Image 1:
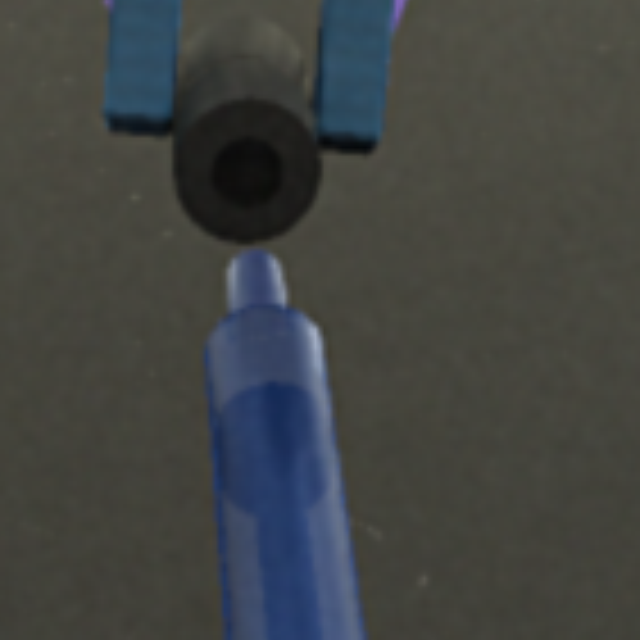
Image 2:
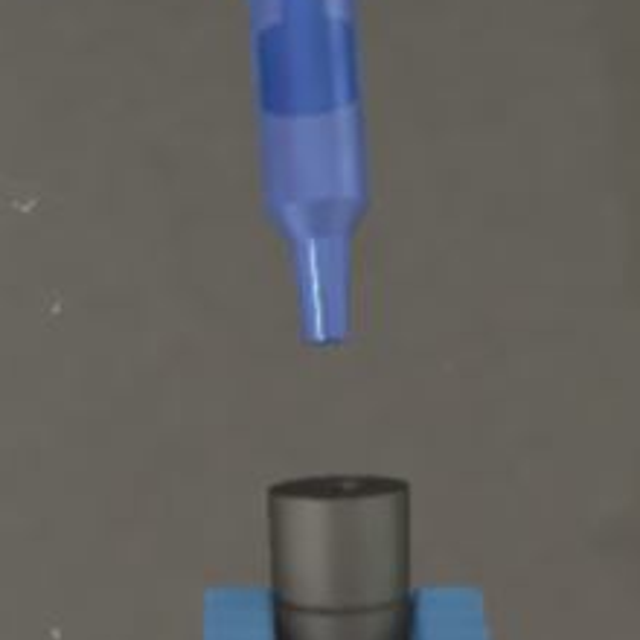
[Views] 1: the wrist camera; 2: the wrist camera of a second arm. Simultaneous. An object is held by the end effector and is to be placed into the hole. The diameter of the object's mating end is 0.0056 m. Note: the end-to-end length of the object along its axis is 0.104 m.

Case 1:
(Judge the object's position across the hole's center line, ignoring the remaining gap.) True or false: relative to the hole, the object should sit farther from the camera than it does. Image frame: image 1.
False
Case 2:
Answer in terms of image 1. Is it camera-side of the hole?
No.
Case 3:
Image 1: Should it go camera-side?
Yes.
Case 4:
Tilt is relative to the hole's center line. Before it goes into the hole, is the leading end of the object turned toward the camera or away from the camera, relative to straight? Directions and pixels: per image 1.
toward
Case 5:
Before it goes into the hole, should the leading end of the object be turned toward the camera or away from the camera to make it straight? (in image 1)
away
